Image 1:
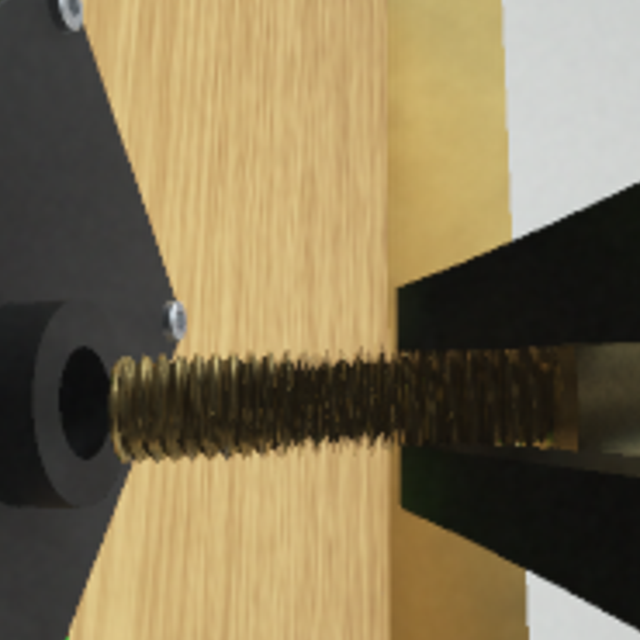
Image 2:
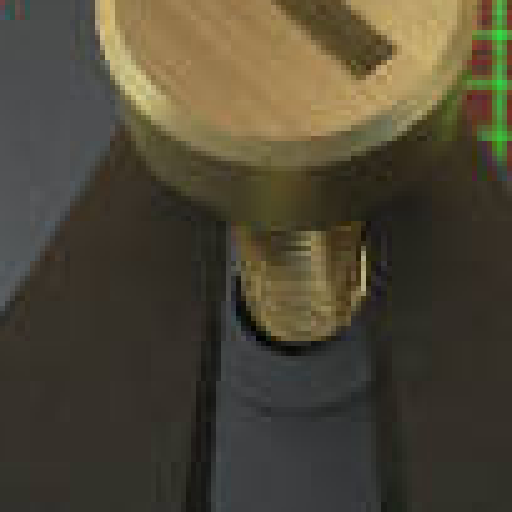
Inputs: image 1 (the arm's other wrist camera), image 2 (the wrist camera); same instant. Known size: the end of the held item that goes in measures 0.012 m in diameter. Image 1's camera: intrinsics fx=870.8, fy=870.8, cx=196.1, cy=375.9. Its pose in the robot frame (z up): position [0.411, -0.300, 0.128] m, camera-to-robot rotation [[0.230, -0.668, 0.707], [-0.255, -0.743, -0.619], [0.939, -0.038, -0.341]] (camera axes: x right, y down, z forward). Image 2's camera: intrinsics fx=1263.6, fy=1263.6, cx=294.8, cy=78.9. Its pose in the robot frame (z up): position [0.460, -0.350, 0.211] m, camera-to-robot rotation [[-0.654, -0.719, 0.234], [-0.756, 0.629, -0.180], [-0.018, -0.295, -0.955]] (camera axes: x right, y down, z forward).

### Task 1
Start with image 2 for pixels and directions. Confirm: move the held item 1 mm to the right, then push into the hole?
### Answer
Not yet. That move goes the wrong way. Swing the held item's rear end 11 deg toward the bottom of the picture, pivoting on its tip. Shift the held item 1 mm to the left. Then guide it straight in.

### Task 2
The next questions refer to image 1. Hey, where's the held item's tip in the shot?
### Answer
(120, 410)

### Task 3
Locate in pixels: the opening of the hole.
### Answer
(86, 402)

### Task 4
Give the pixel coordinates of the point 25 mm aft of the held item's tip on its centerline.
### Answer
(350, 400)

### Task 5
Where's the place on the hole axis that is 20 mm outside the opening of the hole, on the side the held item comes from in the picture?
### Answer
(259, 397)

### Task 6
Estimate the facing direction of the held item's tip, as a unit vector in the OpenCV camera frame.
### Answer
[-0.99, 0.05, 0.16]

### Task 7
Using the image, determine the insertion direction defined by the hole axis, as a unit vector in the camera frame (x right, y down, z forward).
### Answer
[-0.94, 0.04, 0.34]

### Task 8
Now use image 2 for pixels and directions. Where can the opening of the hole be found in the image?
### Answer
(294, 292)

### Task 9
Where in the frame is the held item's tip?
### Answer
(303, 287)

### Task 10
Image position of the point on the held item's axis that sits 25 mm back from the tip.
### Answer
(297, 188)

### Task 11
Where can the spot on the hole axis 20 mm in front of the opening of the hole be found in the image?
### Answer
(290, 261)

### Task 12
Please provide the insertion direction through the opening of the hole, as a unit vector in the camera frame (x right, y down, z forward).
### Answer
[0.02, 0.29, 0.96]

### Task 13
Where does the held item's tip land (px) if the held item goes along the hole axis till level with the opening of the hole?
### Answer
(303, 293)

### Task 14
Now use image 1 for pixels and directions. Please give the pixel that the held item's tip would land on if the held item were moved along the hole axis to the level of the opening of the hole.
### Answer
(86, 411)
